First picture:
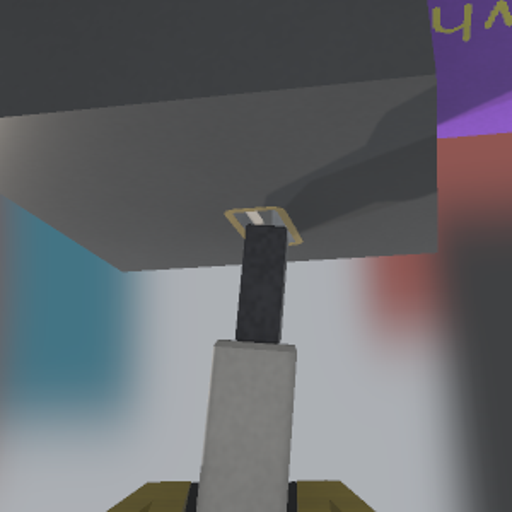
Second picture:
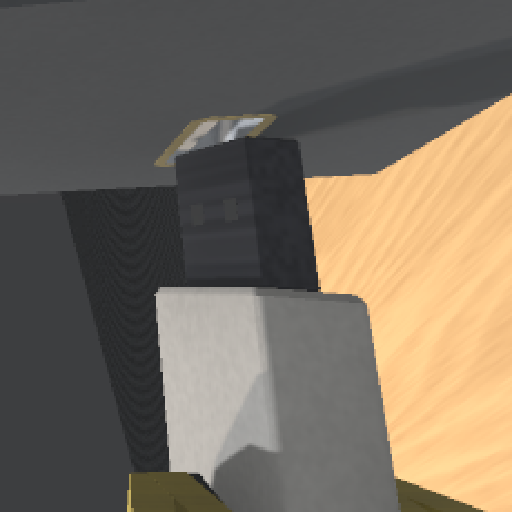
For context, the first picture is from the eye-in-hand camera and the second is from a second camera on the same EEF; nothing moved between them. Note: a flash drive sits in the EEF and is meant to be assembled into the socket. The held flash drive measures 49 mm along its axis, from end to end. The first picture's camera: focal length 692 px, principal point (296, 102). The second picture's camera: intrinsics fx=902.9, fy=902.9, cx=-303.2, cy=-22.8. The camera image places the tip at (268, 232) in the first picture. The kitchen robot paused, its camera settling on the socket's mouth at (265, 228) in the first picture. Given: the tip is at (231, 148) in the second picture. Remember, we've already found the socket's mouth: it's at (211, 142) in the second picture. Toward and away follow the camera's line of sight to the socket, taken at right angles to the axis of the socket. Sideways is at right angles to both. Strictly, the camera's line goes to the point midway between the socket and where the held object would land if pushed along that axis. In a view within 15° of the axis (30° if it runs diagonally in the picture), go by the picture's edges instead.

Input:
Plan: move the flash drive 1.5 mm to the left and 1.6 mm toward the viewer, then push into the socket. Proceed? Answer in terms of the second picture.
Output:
Not yet. That move goes the wrong way. Swing the flash drive's back end 9 degrees to the right and 6 degrees toward the viewer, pivoting on its tip. Roll it 11 degrees anticlockwise, as seen from its back end. Move the flash drive 1.5 mm to the left and 1.6 mm away from the viewer. Then slide it straight in.
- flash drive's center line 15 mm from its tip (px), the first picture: (256, 371)
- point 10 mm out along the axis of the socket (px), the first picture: (264, 314)
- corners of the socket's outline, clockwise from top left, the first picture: (231, 212), (275, 209), (296, 242), (257, 244)
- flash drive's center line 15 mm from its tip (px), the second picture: (253, 329)
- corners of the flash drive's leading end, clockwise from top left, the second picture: (172, 155), (245, 135), (300, 139), (220, 158)
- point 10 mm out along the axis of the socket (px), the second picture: (244, 254)
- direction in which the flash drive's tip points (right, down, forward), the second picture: [0.07, -0.94, 0.32]
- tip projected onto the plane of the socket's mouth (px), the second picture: (227, 134)
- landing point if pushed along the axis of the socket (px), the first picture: (268, 222)
